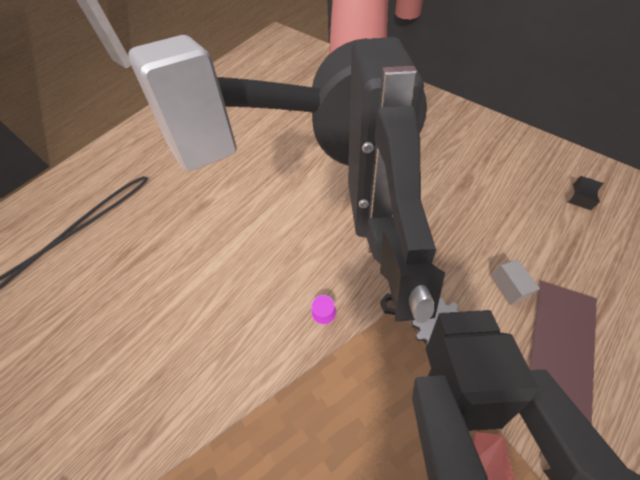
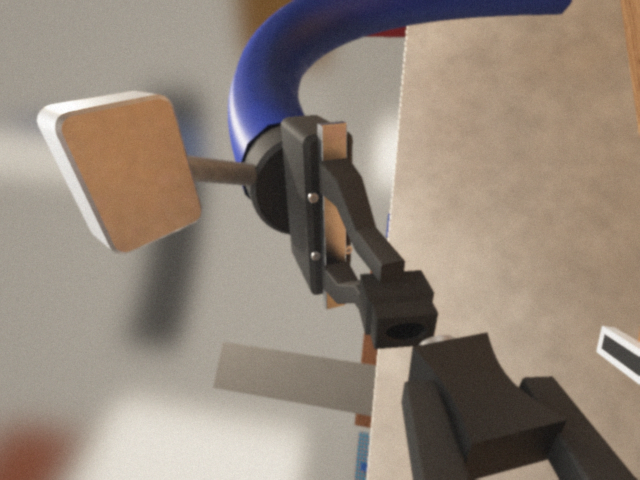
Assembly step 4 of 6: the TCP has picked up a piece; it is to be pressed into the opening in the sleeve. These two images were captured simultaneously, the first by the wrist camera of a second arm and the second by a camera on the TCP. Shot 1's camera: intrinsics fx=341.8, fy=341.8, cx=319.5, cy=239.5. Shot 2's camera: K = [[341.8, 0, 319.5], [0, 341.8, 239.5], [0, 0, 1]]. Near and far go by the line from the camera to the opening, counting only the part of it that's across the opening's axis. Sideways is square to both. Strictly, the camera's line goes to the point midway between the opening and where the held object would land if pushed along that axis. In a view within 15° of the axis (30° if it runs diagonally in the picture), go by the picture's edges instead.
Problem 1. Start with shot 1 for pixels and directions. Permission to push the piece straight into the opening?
No. Tilt the piece's tail end 4° right and 7° closer to the camera, pivoting on its tip. Move the piece 7.1 mm right and 3.1 mm closer to the camera. Then slide it straight in.
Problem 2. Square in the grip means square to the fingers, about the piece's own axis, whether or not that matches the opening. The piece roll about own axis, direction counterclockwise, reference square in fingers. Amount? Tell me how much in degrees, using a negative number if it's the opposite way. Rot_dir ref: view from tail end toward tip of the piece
0
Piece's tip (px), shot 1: (424, 311)
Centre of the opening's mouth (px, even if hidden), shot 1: (455, 330)
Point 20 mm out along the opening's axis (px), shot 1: (435, 277)
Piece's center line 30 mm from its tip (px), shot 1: (400, 253)
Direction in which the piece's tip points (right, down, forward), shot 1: [0.07, 0.59, -0.81]
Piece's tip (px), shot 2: (436, 343)
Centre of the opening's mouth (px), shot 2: (405, 332)
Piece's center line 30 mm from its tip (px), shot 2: (506, 443)
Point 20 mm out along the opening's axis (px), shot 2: (427, 385)
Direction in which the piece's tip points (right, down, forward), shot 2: [-0.21, -0.46, 0.86]
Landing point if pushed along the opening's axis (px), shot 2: (424, 318)
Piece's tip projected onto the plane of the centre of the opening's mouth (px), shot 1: (433, 340)
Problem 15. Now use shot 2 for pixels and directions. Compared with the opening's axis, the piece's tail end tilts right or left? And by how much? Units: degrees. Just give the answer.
Right, 8°
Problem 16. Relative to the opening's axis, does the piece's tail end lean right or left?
Right
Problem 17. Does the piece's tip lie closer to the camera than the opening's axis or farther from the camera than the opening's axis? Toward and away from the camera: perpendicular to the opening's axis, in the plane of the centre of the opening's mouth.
Closer
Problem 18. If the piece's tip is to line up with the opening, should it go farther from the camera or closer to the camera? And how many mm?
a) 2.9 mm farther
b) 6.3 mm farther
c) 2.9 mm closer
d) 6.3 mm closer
a
